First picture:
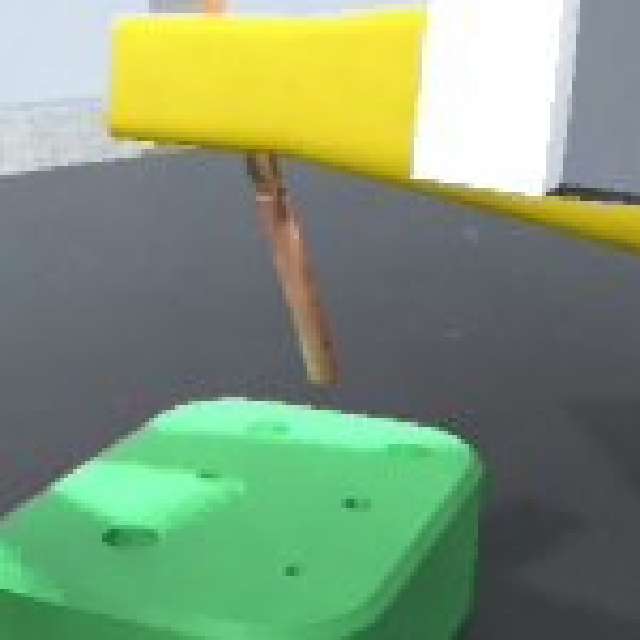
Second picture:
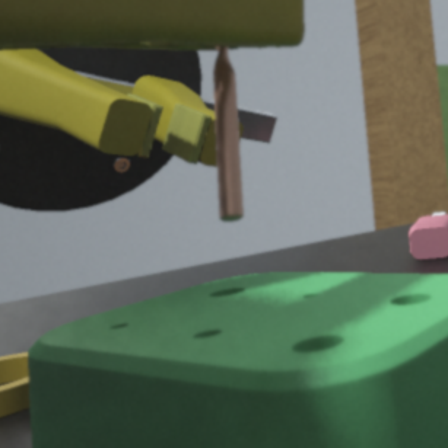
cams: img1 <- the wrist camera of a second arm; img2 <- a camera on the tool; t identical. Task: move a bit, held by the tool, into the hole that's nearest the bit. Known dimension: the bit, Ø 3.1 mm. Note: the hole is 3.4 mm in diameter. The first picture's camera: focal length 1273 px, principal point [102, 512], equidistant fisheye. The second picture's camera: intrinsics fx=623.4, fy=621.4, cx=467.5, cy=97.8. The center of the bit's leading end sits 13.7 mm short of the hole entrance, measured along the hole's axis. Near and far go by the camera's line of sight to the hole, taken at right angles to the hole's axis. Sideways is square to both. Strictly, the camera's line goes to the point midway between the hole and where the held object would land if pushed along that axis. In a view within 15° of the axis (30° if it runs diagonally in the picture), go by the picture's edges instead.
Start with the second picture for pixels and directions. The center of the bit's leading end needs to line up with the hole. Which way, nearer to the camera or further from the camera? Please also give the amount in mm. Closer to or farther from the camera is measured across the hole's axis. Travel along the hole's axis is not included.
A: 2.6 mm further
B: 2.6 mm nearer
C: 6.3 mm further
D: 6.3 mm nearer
B
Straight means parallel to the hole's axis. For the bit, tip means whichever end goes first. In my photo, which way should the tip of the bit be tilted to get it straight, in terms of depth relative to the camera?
Away from the camera
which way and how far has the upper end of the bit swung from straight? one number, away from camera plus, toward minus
+18°
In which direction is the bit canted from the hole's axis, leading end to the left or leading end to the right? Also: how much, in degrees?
Left, 2°
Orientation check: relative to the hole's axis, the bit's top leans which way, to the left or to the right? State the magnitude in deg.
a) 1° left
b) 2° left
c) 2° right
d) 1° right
c
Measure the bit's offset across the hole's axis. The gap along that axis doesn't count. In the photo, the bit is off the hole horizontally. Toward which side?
The right side
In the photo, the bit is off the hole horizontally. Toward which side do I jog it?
The left side
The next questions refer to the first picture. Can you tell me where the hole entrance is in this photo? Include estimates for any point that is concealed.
[358, 504]
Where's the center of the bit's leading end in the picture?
[324, 378]
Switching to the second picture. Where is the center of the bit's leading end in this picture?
[231, 219]
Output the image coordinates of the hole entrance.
[207, 334]
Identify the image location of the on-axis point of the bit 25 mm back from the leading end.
[223, 54]
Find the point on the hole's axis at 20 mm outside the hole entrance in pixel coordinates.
[196, 175]
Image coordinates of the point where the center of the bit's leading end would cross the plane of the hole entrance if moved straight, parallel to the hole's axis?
[239, 323]
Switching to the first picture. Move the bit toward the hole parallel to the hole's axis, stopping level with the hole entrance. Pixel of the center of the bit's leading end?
[320, 495]
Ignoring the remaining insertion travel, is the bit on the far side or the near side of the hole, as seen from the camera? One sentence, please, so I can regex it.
It is on the far side.
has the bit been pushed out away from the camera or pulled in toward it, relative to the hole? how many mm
pushed out away from the camera, 1.9 mm
